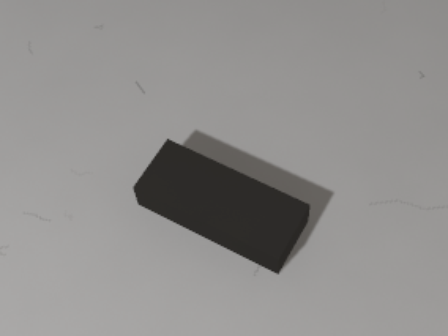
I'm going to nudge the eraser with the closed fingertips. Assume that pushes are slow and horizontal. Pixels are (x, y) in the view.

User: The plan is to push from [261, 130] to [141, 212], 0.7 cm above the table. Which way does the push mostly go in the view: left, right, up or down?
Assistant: left

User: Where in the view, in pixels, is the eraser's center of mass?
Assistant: [221, 204]

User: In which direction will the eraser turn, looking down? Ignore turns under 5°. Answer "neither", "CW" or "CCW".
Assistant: CCW
